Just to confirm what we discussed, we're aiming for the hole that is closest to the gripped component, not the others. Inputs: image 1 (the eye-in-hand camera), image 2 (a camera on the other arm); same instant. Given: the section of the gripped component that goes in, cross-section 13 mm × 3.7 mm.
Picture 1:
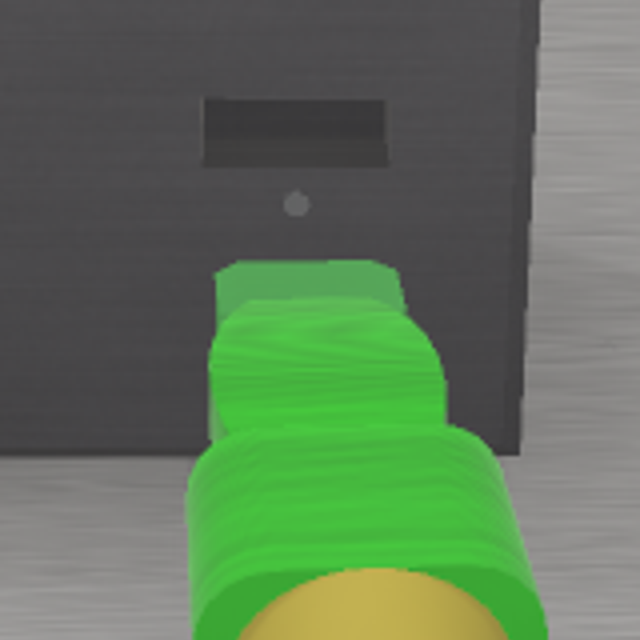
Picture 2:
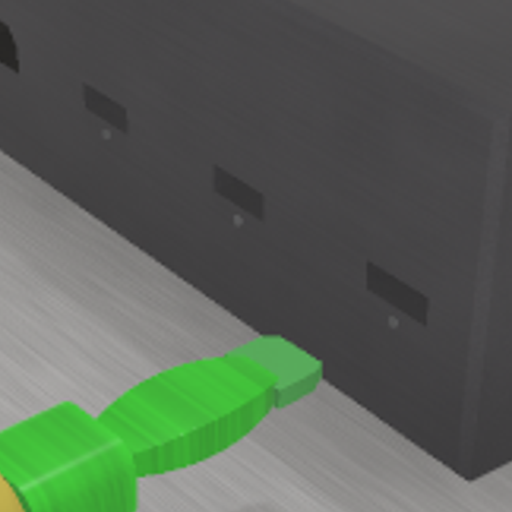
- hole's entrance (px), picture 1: (296, 134)
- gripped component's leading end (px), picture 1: (303, 279)
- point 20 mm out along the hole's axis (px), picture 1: (298, 223)
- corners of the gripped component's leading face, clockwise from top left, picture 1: (235, 262), (370, 260), (370, 296), (236, 298)
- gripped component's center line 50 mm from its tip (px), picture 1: (358, 610)
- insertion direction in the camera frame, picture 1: [-0.05, -0.56, 0.82]
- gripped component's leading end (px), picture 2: (300, 356)
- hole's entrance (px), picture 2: (396, 292)
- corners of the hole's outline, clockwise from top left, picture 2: (367, 259), (428, 298), (426, 326), (365, 288)
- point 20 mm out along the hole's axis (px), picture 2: (301, 333)
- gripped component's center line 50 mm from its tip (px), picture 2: (46, 483)
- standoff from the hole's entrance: 20.3 mm
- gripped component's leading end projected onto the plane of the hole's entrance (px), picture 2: (396, 314)
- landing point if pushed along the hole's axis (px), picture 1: (300, 185)
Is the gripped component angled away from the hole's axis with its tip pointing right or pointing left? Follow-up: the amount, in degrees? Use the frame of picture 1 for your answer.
left, 3°
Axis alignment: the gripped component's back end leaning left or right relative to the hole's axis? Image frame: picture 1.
right
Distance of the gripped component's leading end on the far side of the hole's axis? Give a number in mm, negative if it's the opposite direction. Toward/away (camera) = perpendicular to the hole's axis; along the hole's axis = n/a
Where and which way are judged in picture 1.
+4.1
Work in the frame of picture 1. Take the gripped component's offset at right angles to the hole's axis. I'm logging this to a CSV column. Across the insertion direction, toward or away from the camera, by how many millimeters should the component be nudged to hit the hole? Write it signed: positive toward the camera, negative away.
4.1
